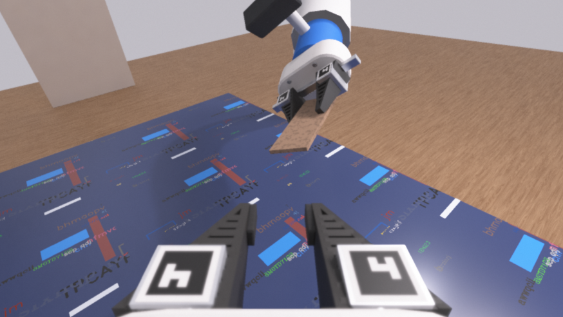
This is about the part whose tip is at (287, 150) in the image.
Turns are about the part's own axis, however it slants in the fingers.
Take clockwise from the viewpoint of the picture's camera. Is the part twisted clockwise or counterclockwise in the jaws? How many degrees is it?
clockwise, 18 degrees
